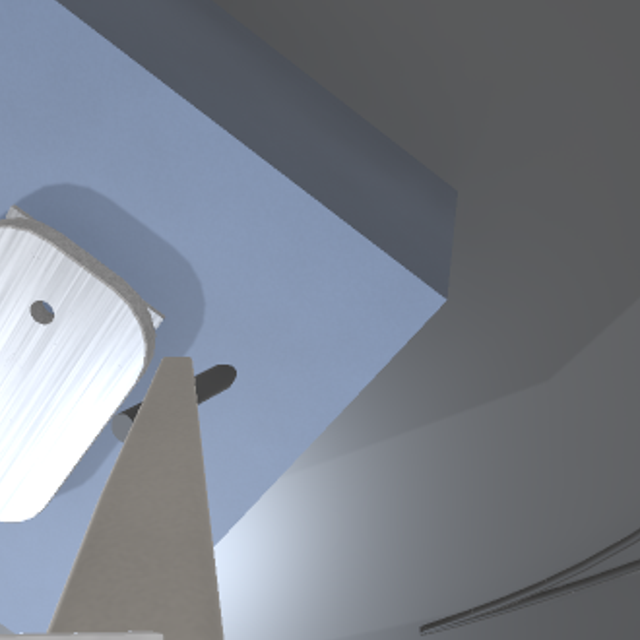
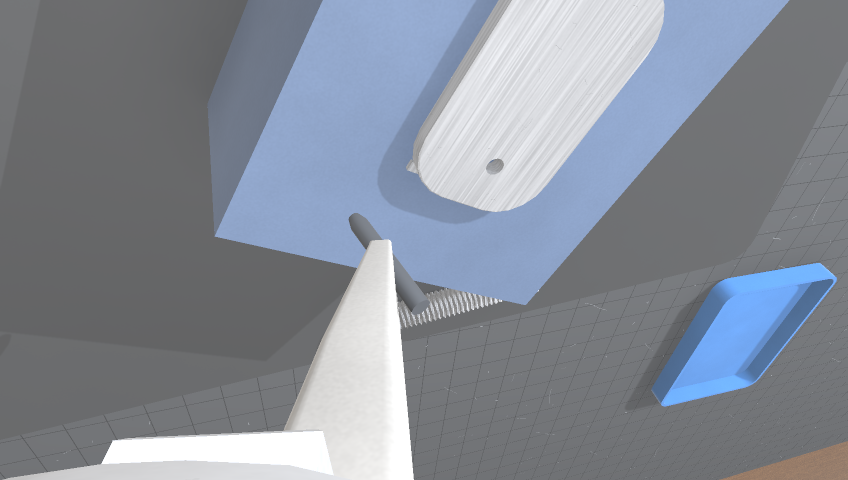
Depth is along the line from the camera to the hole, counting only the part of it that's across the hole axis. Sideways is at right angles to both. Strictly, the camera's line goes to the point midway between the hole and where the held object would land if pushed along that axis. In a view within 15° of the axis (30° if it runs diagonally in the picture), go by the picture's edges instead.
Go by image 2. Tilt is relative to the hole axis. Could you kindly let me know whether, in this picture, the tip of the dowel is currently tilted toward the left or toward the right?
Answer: The tip is tilted toward the left.
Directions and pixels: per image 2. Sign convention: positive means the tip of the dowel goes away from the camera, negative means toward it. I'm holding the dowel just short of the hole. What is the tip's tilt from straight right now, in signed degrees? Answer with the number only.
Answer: -13
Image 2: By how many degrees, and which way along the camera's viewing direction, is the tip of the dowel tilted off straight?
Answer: 13° toward the camera
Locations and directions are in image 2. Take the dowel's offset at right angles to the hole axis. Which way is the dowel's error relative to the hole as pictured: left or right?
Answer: Left
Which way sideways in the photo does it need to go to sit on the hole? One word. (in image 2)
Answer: right
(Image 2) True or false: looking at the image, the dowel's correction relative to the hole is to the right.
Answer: True
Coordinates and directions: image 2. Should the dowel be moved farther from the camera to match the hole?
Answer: Yes
